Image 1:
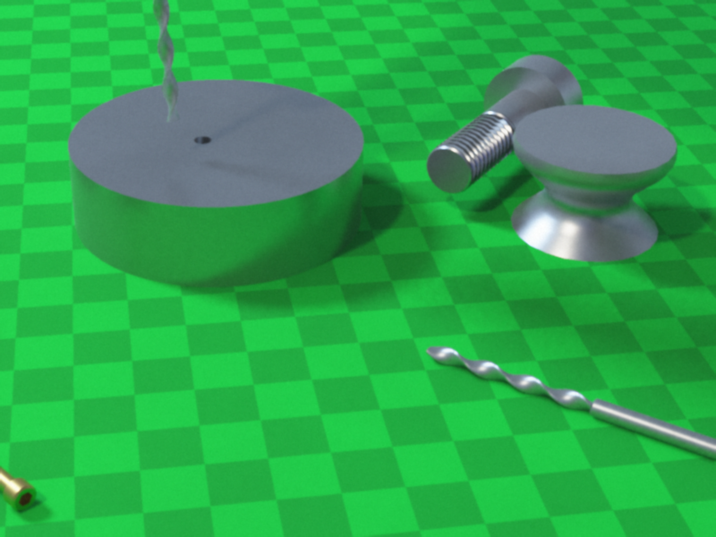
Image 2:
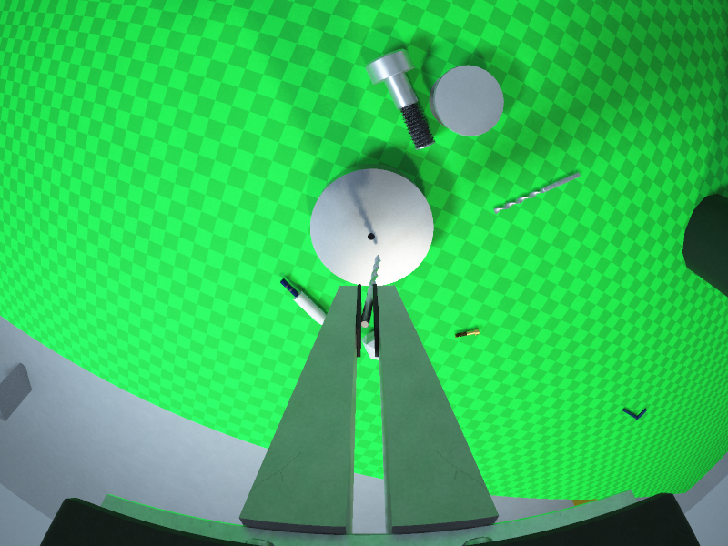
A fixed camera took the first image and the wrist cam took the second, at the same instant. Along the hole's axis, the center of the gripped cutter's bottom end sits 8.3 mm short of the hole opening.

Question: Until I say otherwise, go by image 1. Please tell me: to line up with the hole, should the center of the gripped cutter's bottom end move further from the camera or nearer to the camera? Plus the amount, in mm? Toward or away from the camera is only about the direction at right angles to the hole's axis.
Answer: 7.1 mm further

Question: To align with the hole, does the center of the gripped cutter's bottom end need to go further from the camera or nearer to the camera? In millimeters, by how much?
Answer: 7.1 mm further

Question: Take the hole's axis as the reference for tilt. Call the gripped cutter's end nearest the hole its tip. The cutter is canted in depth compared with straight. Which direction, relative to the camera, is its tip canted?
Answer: Toward the camera

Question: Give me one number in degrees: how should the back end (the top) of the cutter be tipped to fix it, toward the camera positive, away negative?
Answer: +6°

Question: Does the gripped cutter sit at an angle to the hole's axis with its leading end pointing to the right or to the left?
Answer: right

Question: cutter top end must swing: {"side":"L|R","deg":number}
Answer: {"side":"R","deg":3}

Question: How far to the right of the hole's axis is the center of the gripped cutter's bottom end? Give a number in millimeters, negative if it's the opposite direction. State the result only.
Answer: -6.1

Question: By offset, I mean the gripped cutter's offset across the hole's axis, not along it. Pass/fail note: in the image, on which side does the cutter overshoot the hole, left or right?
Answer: Left

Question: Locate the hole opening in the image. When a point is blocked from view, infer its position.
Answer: (202, 140)

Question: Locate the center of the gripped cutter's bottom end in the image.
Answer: (173, 120)

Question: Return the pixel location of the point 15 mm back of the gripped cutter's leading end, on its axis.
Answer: (166, 51)

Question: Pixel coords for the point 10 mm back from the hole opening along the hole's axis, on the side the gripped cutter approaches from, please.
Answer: (201, 98)

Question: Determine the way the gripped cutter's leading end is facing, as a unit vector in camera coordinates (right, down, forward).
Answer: [0.05, 0.90, 0.43]

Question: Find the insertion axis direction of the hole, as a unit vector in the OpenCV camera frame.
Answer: [-0.03, 0.86, 0.51]

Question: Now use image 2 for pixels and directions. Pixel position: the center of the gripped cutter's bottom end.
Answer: (378, 257)

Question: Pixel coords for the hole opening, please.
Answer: (371, 236)

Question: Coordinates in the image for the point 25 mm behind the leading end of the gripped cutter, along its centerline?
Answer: (373, 279)

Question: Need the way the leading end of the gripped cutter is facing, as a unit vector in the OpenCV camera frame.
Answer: [0.13, -0.43, 0.89]

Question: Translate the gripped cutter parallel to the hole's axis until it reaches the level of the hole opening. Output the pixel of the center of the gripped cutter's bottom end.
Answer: (377, 251)

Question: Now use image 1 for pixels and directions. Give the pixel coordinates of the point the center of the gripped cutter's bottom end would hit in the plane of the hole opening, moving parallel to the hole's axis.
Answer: (175, 155)

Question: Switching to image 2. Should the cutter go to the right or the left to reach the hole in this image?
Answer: The left

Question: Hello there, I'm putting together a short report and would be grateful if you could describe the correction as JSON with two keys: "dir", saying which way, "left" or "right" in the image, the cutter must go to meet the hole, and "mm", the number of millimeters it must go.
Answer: {"dir": "left", "mm": 3.0}
